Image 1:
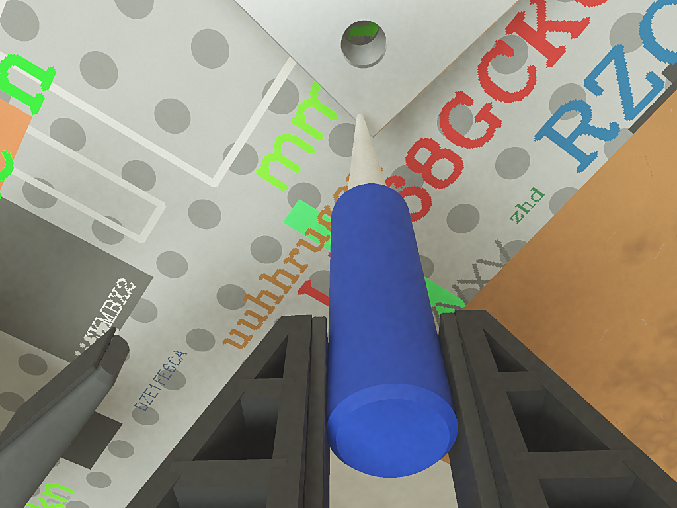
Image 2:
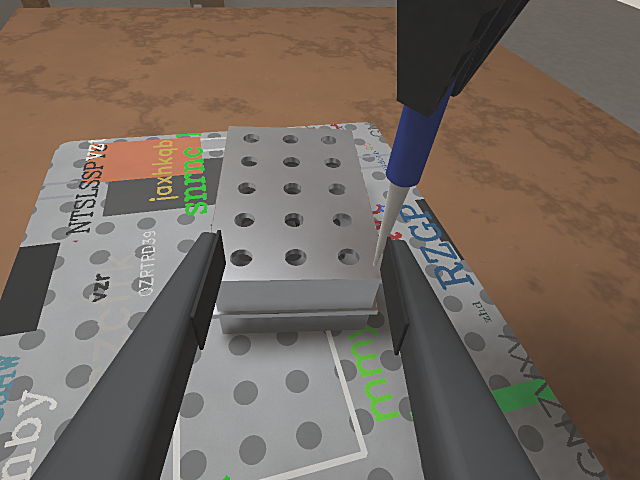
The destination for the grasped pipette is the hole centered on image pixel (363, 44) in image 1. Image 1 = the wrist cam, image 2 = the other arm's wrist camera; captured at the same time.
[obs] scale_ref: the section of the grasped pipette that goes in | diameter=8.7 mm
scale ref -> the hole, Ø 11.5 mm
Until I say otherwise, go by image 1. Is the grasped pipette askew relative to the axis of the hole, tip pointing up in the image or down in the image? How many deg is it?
Up, 1°
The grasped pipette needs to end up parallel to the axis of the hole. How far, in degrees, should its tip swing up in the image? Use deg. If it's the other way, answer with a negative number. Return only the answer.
-1
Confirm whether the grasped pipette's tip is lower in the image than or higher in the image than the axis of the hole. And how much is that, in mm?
Lower, 15.9 mm
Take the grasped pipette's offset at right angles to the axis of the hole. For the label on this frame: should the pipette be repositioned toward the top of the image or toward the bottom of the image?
Top
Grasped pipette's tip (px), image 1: (360,117)
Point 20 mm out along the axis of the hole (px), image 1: (367,62)
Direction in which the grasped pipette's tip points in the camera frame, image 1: [0.00, -0.51, 0.86]
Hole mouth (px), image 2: (348,256)
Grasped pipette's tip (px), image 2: (374,265)
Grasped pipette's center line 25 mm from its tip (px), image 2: (385,230)
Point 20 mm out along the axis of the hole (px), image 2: (354,230)
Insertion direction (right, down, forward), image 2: [-0.08, 0.68, 0.73]
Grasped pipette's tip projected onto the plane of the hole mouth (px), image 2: (372,274)
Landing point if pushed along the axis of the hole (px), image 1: (359,108)
